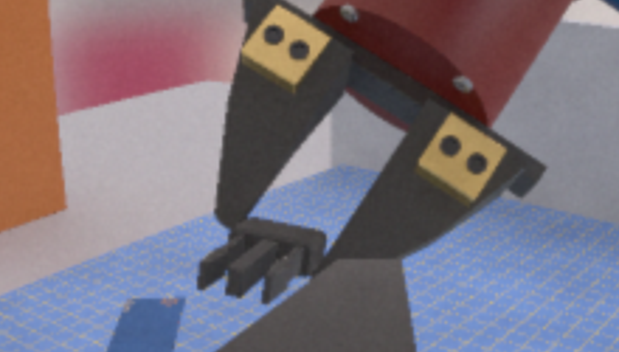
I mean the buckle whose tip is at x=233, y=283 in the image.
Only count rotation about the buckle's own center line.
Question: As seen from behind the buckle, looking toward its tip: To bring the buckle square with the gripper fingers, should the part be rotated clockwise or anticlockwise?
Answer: anticlockwise
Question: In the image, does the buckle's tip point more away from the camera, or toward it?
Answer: toward
